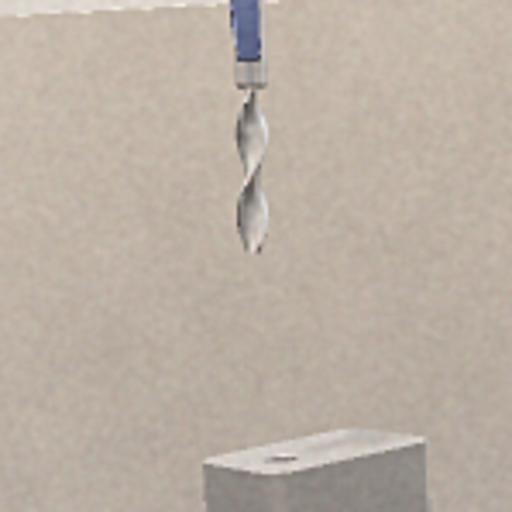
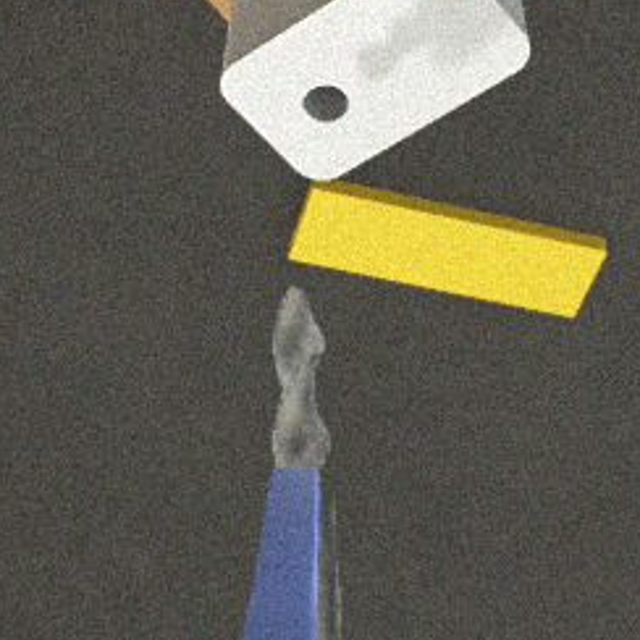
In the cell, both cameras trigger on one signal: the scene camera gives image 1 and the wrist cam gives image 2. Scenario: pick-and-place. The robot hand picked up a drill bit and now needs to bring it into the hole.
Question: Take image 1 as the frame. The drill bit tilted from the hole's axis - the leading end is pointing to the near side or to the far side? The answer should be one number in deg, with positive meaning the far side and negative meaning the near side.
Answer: -6.2
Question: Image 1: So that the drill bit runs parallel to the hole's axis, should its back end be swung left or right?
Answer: left
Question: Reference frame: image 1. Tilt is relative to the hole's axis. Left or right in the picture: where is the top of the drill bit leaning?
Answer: Right
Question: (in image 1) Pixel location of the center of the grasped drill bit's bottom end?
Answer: (253, 252)
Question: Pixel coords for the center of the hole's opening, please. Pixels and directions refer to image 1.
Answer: (280, 458)
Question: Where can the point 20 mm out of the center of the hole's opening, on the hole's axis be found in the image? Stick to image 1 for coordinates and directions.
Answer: (274, 366)
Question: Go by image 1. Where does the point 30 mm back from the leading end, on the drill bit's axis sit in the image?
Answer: (251, 109)
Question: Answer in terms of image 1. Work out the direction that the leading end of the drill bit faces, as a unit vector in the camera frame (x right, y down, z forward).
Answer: [0.01, 1.00, 0.04]
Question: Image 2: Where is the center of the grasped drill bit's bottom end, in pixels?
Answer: (298, 306)
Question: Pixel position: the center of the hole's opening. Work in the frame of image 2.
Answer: (325, 104)
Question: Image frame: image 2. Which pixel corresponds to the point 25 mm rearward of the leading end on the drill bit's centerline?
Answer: (302, 442)
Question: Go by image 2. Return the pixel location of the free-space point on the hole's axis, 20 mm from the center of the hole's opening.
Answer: (323, 186)
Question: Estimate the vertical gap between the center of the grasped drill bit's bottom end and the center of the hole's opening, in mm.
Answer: 44.6 mm
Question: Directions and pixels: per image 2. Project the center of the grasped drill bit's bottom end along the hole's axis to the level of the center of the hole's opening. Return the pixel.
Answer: (308, 104)
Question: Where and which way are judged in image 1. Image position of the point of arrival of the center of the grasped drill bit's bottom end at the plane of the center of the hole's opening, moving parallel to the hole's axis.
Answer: (267, 459)
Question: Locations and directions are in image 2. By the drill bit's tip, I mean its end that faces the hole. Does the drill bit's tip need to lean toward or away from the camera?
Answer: It needs to lean toward the camera.
